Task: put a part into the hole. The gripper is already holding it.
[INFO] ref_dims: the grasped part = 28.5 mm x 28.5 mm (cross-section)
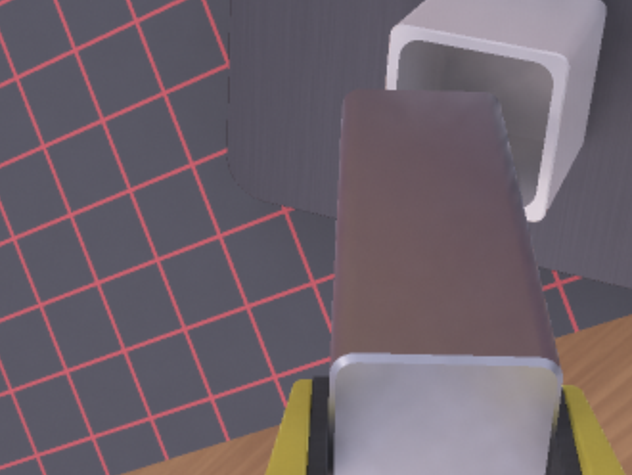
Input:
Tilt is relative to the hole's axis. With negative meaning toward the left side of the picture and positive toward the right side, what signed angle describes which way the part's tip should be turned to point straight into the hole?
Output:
+20°

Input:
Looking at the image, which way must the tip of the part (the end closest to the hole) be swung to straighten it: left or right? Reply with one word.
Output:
right

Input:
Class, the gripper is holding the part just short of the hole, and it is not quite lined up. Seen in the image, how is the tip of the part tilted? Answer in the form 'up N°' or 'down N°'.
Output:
up 3°

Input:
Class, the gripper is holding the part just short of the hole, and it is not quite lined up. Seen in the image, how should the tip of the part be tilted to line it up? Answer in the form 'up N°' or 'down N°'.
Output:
down 3°

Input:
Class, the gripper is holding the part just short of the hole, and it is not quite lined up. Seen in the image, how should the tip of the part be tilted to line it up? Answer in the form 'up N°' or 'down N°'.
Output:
down 3°

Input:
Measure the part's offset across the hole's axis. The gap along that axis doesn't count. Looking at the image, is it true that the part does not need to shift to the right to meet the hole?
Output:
No

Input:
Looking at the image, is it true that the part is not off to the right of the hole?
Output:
Yes

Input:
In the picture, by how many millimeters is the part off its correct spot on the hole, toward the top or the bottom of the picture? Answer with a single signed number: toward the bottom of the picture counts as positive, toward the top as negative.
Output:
+3 mm

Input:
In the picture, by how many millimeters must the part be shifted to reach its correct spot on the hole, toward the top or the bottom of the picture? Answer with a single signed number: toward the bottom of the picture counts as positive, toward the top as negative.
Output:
-3 mm

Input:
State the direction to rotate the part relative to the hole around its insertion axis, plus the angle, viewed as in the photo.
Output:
clockwise, 2°

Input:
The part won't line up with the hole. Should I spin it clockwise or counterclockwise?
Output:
Spin it 2° clockwise.

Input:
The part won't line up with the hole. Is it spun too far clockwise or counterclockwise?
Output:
It's spun 2° too far counterclockwise.
